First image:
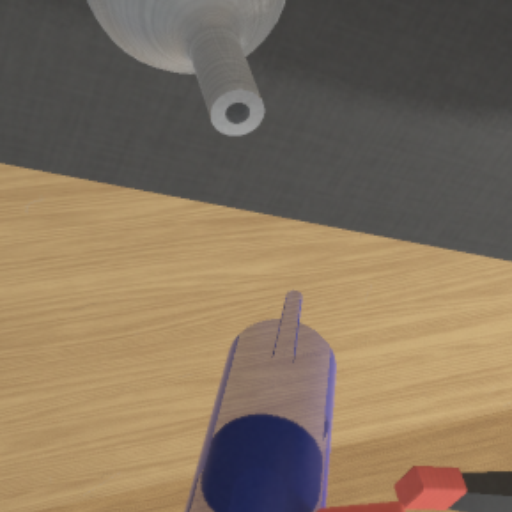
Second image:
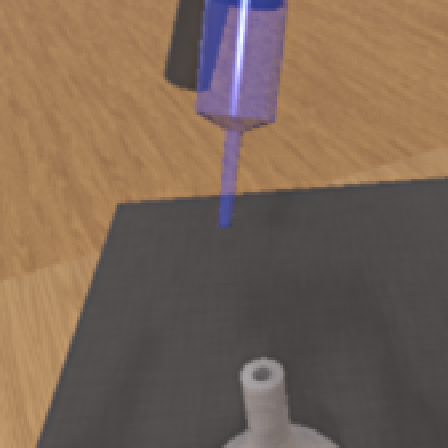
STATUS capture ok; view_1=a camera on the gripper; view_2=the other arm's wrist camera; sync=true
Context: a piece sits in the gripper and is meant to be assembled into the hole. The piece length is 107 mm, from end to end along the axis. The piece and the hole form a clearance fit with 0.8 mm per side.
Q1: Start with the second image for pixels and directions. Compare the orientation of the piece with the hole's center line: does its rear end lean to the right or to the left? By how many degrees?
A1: 14 degrees right
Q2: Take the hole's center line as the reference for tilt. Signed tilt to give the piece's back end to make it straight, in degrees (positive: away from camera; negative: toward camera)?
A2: -26°
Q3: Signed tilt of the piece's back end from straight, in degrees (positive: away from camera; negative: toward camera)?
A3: +26°
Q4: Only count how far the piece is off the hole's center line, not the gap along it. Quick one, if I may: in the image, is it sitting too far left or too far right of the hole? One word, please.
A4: left
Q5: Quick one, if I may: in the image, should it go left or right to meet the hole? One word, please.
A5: right
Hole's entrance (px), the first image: [237, 113]
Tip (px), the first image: [294, 297]
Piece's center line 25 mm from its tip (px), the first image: [281, 369]
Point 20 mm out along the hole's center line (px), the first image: [260, 177]
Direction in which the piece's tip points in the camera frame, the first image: [0.00, -0.57, 0.82]
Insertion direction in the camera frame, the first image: [-0.31, -0.80, 0.51]
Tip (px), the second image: [224, 225]
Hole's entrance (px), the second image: [262, 374]
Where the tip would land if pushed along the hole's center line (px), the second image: [248, 377]
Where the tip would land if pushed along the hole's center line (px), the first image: [235, 128]
